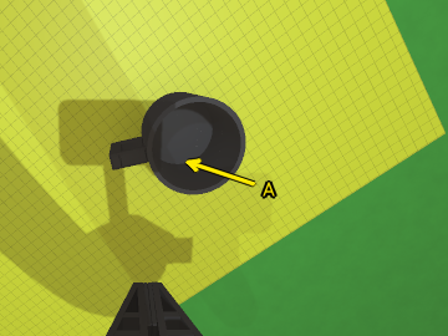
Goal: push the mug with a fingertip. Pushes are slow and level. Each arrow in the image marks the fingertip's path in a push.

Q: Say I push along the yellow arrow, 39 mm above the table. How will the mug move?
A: It slides, and turns clockwise by about 25° (seen from above).
